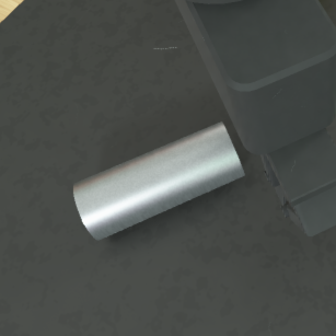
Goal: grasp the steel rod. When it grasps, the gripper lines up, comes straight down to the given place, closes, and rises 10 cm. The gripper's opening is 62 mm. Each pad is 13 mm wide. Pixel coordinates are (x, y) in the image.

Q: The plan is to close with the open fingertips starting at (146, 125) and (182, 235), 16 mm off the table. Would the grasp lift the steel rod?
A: Yes.
